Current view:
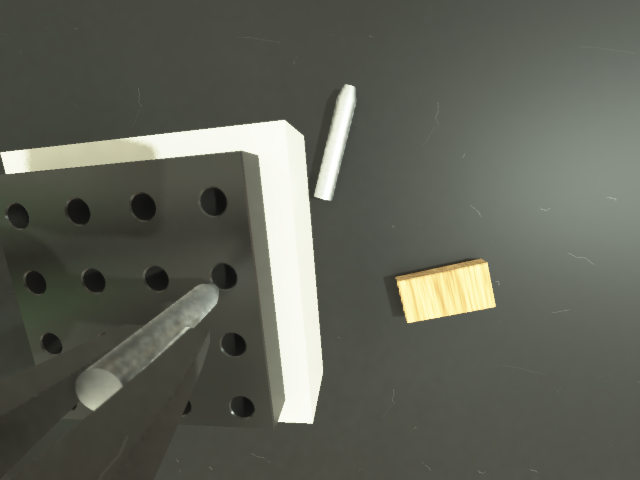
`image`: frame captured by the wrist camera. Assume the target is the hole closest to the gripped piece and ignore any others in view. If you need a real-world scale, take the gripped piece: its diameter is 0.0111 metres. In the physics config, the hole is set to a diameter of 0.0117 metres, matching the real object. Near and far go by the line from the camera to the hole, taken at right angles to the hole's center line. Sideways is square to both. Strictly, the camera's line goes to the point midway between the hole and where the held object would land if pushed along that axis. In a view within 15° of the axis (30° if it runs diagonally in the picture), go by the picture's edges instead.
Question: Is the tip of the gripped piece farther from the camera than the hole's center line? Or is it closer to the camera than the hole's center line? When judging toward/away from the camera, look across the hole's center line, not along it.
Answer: farther
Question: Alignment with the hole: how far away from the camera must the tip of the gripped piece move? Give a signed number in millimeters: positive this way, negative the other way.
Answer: -8
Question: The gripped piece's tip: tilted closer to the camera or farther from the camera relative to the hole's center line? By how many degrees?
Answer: 5 degrees farther
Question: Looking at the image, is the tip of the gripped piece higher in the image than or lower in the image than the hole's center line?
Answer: lower
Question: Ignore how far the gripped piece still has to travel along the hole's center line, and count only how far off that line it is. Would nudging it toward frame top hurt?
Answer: No
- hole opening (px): [223, 277]
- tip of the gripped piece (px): [211, 291]
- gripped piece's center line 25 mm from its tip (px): [182, 316]
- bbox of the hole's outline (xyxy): [210, 264, 236, 289]
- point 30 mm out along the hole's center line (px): [181, 305]
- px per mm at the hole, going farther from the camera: 2.1
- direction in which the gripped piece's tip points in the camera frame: [0.03, -0.18, 0.98]
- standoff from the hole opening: 2 mm
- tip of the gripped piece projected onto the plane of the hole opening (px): [213, 289]
